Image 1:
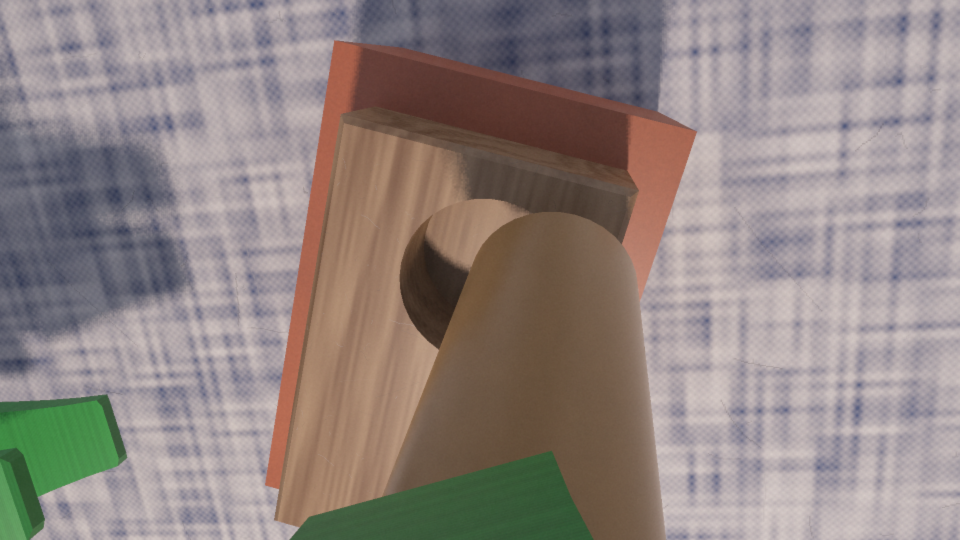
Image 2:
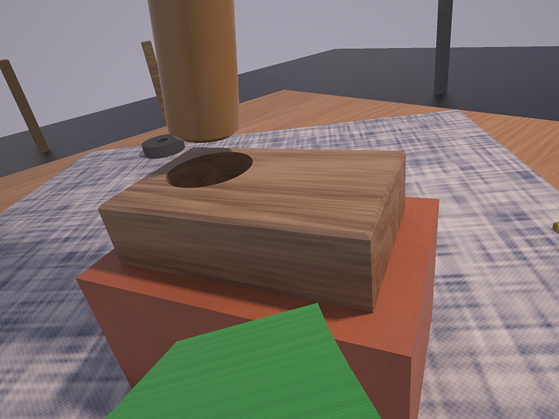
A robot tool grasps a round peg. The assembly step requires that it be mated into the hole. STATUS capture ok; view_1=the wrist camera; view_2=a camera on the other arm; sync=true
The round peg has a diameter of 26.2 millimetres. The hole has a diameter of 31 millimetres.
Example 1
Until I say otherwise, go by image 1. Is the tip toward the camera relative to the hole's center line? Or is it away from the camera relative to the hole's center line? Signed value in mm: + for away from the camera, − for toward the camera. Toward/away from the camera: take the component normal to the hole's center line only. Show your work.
Image 1: tip at (552, 284), hole at (485, 285)
Image 2: tip at (204, 131), hole at (209, 168)
Let g be the gap along the axis, d the offset away from image 1's camera, and s the offset to the right in image 1
s ≈ 11.0 mm
In image 1 it looks -3.8 mm out along the axis: 0.34 g + 0.93 d - 0.13 s = -3.8
In image 2 it looks 13.7 mm out along the axis: 0.94 g - 0.2 d + 0.28 s = 13.7
Solving: g = 10.0 mm, d = -6.2 mm
Answer: -6.2
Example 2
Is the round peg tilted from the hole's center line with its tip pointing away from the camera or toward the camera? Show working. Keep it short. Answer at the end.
If it were straight, the round peg would be seen about 18° from end-on
It's seen about 28° from end-on
Its back end leans 28 - 18 = 10° away from the camera, so its tip points toward the camera
Answer: toward
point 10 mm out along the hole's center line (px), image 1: (477, 304)
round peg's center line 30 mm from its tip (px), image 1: (537, 401)
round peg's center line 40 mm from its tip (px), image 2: (192, 9)
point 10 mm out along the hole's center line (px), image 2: (202, 141)
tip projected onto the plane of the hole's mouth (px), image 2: (210, 156)
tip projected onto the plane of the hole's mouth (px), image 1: (553, 266)
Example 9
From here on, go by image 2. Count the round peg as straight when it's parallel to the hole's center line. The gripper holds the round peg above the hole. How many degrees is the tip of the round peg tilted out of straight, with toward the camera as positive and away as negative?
-6°
